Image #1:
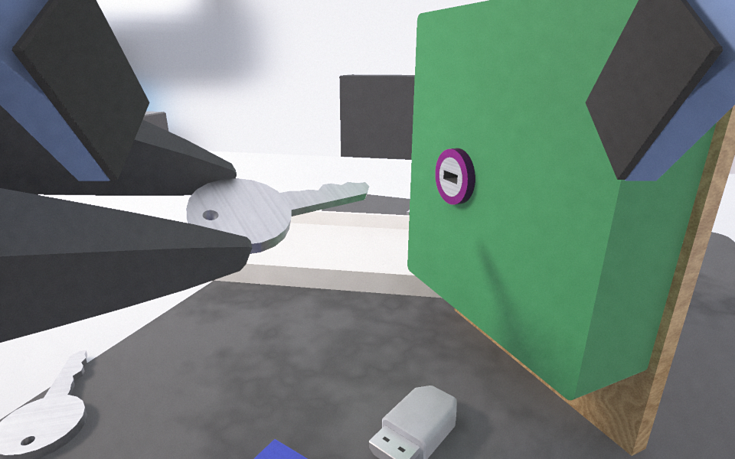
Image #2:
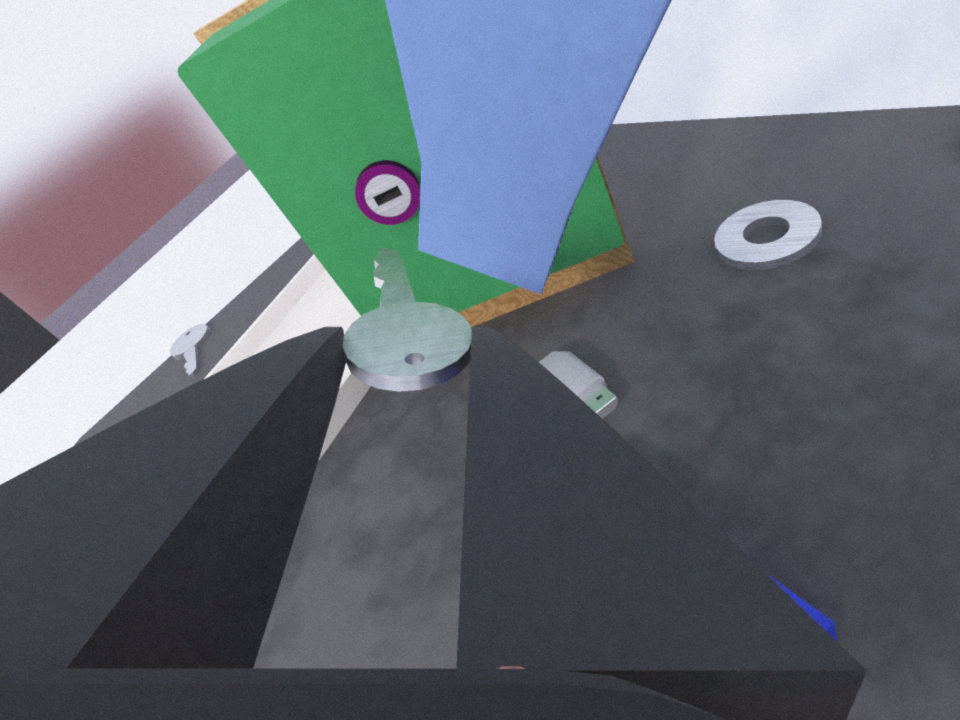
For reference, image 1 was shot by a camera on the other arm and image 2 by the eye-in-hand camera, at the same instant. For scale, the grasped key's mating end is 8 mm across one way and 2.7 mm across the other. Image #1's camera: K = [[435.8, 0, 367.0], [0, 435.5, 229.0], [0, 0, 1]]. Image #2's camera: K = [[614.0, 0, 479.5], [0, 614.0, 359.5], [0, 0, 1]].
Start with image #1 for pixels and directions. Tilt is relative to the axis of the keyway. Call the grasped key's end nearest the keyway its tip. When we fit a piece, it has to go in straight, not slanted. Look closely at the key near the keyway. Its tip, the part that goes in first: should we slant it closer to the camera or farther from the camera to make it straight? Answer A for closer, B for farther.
A
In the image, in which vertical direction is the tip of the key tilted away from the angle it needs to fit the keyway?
Up
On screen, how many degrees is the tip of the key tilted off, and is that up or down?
4.3°, up
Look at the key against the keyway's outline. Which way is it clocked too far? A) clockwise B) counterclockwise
A
